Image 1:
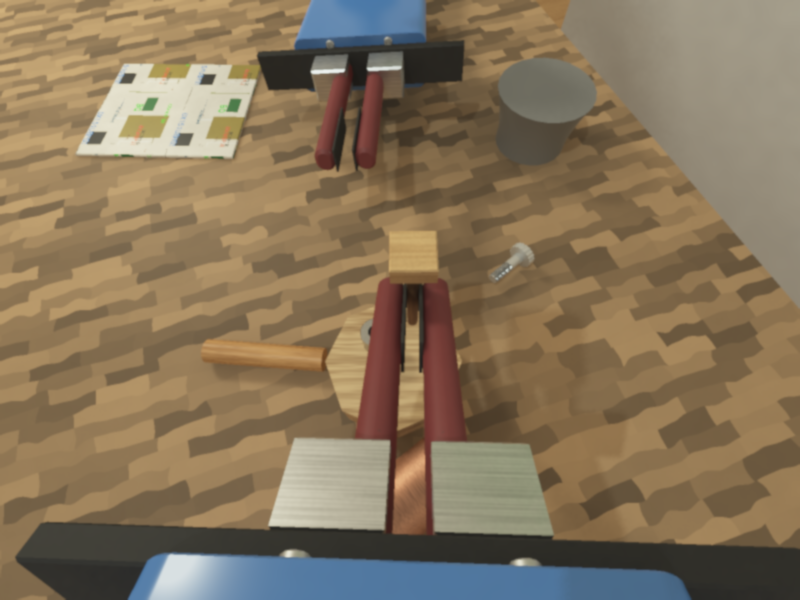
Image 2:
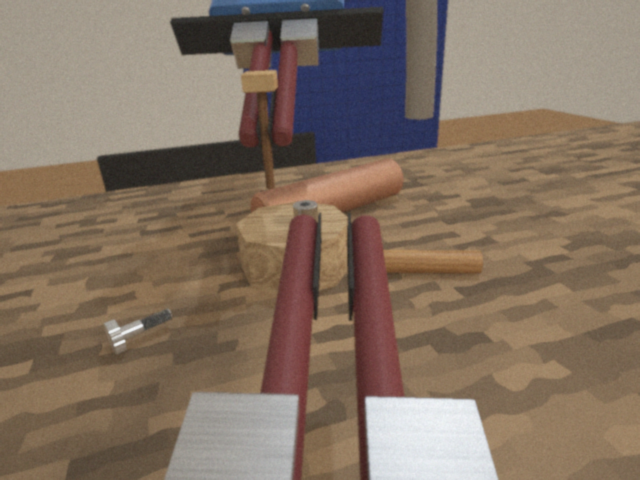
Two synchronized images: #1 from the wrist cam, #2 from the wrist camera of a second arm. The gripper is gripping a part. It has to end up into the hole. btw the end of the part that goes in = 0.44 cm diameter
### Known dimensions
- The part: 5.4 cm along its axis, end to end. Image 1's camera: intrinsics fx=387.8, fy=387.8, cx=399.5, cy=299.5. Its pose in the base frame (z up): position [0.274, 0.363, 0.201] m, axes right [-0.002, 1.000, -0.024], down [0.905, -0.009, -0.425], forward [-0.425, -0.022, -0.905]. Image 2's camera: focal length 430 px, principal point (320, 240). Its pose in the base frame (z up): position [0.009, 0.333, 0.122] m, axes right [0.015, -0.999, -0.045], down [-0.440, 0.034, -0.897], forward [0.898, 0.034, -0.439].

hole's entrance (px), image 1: (374, 331)
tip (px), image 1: (412, 320)
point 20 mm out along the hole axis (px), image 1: (370, 313)
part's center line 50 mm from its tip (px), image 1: (413, 257)
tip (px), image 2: (270, 187)
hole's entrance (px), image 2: (305, 204)
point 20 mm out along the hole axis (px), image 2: (302, 166)
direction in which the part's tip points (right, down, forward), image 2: [0.05, 0.90, 0.44]
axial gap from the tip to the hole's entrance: 9.9 mm
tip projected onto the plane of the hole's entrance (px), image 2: (272, 206)
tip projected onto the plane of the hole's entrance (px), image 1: (412, 329)
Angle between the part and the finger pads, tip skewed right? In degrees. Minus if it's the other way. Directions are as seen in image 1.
0.0
